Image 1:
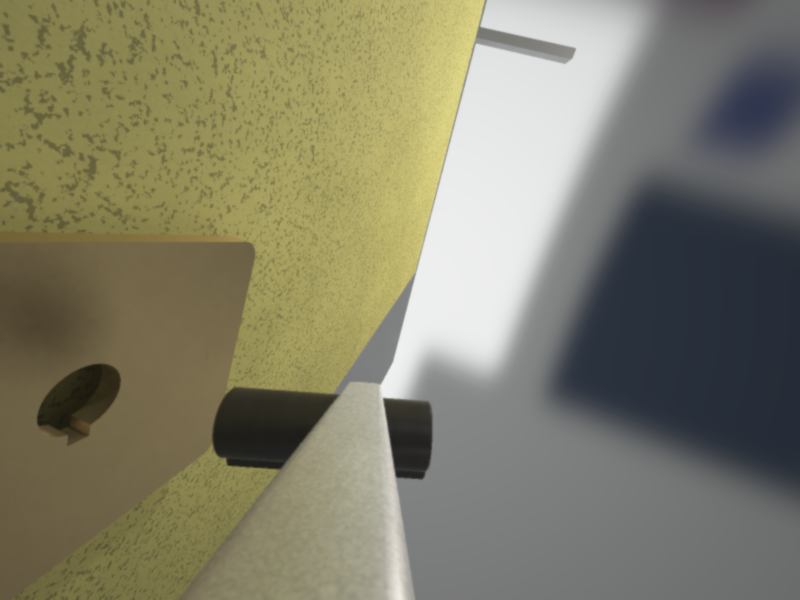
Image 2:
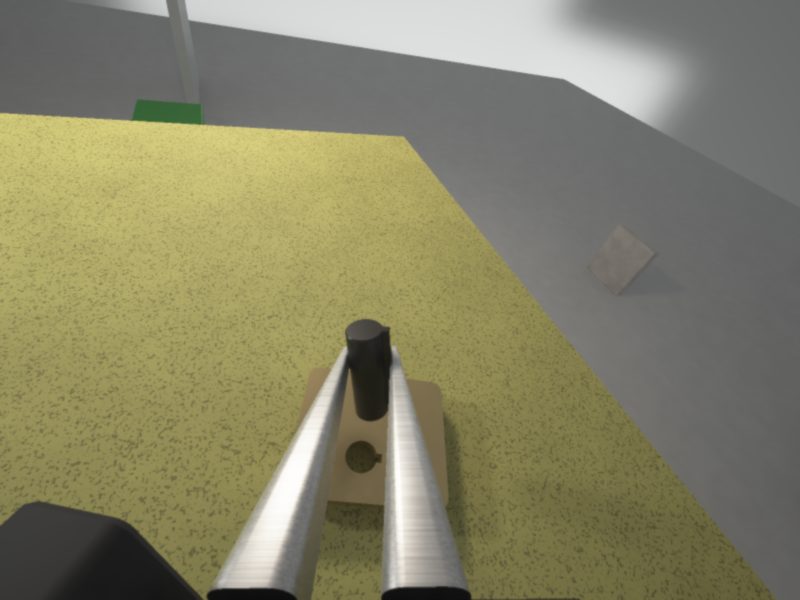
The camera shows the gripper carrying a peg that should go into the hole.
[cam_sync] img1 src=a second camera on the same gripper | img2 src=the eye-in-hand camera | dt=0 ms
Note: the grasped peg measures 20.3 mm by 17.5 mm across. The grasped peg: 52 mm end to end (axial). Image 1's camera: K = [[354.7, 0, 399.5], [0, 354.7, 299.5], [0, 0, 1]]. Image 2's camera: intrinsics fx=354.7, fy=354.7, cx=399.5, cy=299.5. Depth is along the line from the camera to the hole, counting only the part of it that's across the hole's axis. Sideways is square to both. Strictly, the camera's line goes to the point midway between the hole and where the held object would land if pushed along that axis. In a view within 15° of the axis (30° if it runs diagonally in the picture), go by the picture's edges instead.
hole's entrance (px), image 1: [83, 399]
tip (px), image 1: [228, 421]
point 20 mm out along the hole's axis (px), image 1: [151, 433]
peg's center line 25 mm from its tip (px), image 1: [324, 427]
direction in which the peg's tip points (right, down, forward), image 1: [-1.00, -0.08, -0.02]
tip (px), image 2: [371, 408]
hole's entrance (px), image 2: [361, 456]
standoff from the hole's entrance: 28.9 mm
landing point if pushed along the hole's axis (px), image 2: [364, 431]
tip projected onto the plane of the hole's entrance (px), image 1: [139, 378]
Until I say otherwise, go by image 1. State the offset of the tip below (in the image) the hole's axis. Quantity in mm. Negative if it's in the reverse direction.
-9.4
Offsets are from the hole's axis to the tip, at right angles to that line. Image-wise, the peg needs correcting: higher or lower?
Lower
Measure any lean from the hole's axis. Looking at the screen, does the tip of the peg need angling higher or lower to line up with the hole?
Higher
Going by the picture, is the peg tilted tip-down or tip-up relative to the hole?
tip-down
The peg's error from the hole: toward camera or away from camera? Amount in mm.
Away from camera, 10.6 mm.
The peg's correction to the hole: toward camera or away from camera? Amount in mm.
Toward camera, 10.6 mm.
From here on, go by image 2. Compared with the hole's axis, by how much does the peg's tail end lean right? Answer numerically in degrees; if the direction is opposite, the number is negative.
-16
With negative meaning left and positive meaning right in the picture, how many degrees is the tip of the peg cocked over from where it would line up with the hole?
16°
